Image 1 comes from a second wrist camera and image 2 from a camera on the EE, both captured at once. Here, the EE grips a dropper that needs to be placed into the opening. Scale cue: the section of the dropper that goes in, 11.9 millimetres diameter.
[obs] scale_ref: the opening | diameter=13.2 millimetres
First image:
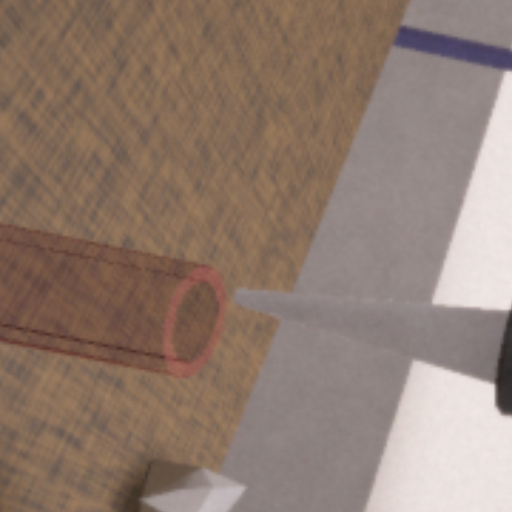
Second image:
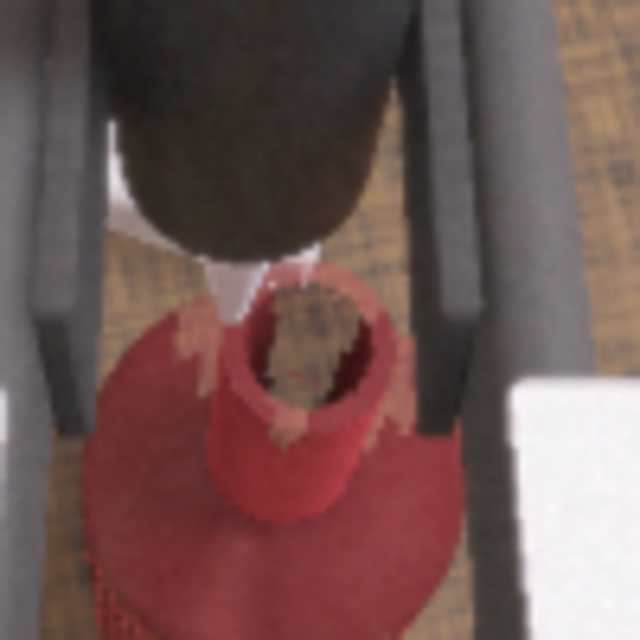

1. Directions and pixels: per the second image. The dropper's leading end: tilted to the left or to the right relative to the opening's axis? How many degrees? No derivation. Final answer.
1 degree right
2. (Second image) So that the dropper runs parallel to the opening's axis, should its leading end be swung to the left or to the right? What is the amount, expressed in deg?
1 degree left
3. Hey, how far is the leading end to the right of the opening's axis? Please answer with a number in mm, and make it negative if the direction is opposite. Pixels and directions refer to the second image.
-8.2
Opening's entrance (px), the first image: [196, 321]
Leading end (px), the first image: [237, 296]
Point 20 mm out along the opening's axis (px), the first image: [323, 347]
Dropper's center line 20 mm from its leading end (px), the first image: [369, 321]
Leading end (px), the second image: [231, 312]
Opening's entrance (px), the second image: [308, 344]
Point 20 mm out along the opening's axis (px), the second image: [326, 279]
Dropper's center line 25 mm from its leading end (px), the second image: [238, 221]
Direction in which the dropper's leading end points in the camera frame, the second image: [-0.04, 0.49, 0.87]
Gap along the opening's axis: 8.2 mm
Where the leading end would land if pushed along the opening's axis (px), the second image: [227, 337]
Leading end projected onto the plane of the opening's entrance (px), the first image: [182, 285]
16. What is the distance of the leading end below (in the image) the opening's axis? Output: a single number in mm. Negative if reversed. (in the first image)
-5.1
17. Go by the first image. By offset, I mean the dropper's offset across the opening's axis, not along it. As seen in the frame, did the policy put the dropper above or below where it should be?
Above
